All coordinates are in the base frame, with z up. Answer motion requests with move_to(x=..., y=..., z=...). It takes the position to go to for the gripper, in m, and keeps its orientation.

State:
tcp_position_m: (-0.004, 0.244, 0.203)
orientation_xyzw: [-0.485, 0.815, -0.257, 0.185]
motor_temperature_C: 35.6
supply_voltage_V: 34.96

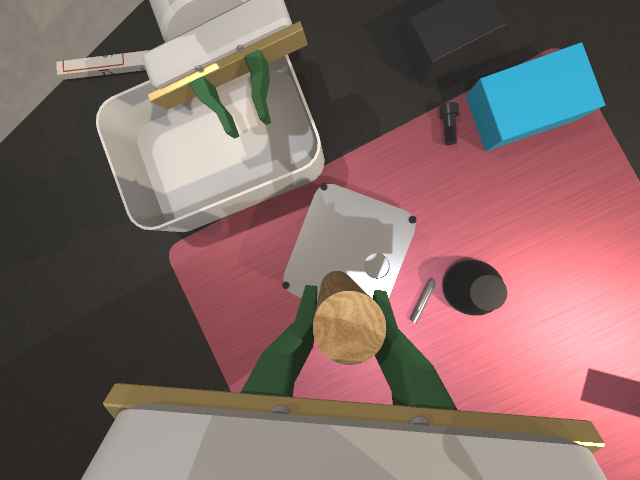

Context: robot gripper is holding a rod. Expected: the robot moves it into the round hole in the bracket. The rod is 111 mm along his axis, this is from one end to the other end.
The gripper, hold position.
move_to(x=-0.004, y=0.244, z=0.203)
